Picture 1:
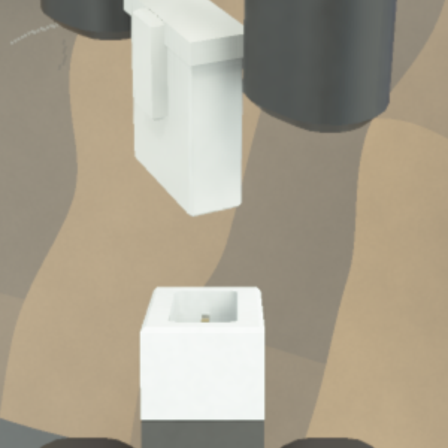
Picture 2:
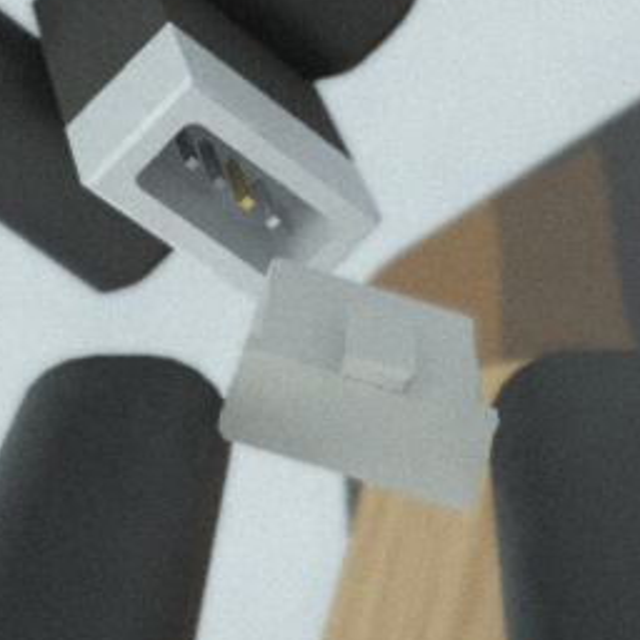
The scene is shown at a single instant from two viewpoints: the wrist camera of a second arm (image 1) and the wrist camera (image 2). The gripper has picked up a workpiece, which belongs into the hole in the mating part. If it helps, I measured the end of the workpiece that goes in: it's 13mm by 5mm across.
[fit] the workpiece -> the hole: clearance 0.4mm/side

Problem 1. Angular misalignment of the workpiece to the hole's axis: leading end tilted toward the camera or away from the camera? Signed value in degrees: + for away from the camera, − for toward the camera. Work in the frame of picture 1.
+21.2
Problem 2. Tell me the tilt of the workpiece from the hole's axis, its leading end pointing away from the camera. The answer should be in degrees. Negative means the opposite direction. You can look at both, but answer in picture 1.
+21.2
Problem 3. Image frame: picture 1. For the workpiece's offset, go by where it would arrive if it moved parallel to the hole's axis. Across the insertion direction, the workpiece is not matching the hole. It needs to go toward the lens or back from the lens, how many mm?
Toward the lens, 6.1 mm.
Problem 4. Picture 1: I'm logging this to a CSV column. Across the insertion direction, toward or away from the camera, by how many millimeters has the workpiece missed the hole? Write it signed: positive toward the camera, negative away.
-6.1
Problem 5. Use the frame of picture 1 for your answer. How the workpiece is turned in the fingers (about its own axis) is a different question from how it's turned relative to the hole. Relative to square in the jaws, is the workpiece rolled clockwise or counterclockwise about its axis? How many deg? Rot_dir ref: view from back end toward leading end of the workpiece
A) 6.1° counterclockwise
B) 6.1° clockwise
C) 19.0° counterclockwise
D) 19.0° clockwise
D
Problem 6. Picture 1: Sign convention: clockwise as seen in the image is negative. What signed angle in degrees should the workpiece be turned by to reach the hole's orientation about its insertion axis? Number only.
-25.8
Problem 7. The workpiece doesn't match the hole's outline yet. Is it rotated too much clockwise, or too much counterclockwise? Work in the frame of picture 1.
It's rotated too much counterclockwise.
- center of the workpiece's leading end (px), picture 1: (186, 181)
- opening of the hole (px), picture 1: (204, 305)
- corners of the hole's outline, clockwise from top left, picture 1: (175, 290), (237, 290), (238, 322), (167, 322)
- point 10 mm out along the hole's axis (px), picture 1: (204, 190)
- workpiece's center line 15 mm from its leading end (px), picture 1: (185, 23)
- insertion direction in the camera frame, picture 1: [0.00, 0.99, 0.14]
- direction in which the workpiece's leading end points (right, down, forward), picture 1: [-0.01, 0.87, 0.49]
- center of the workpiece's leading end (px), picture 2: (362, 321)
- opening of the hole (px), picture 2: (238, 205)
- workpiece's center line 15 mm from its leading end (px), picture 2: (358, 420)
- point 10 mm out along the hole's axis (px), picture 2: (272, 291)
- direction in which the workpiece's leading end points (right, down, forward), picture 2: [-0.01, -0.24, 0.97]
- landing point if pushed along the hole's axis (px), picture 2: (322, 233)
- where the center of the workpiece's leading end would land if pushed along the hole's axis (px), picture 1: (186, 292)
